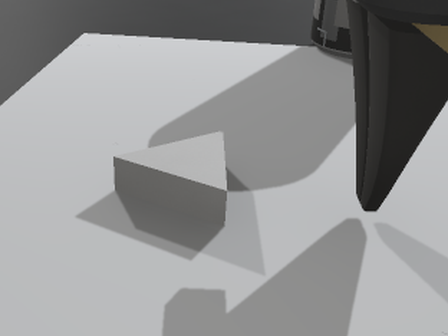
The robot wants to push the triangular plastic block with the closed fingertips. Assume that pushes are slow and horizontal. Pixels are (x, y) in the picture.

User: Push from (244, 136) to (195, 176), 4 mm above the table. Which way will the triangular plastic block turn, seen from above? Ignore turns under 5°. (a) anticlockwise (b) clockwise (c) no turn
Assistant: c
